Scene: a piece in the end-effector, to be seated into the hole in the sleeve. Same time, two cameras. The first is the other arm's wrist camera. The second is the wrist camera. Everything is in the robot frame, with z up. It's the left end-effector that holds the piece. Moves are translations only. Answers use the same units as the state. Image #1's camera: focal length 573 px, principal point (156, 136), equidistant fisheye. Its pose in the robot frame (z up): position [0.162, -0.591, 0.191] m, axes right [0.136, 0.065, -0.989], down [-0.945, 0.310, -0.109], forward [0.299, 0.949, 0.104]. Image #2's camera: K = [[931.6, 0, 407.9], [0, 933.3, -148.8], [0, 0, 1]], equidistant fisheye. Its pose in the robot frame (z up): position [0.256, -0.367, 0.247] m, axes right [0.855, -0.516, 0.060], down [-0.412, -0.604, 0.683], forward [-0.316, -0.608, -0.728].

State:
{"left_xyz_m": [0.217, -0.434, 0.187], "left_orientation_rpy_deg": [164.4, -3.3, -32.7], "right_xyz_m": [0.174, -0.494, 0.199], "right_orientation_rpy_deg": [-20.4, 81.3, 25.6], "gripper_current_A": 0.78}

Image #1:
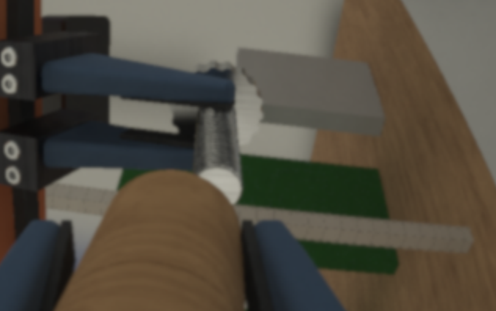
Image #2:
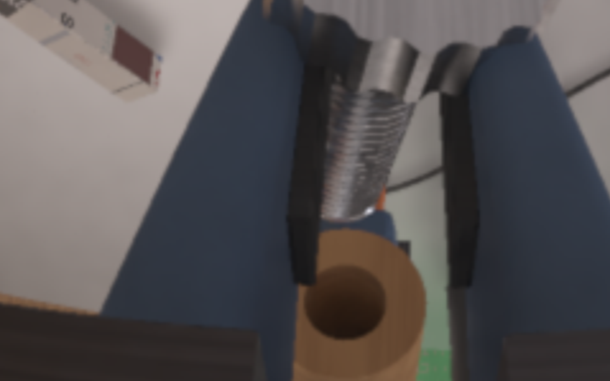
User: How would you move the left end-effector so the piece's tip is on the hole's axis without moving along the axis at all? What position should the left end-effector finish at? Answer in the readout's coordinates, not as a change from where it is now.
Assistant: [0.217, -0.434, 0.195]
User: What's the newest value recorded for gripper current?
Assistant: 0.78 A
